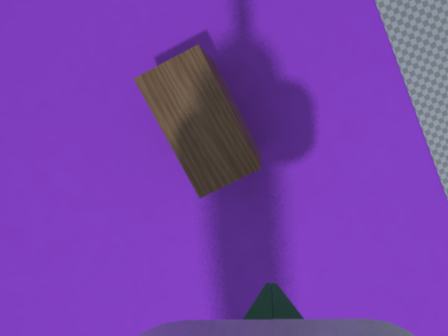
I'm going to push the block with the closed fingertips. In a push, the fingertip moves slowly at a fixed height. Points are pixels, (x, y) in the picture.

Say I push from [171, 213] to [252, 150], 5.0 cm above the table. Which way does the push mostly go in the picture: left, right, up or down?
right

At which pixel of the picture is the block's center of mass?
[207, 123]

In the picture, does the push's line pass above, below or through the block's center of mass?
Below it

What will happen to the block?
It slides, and turns counterclockwise by about 50° (seen from above).
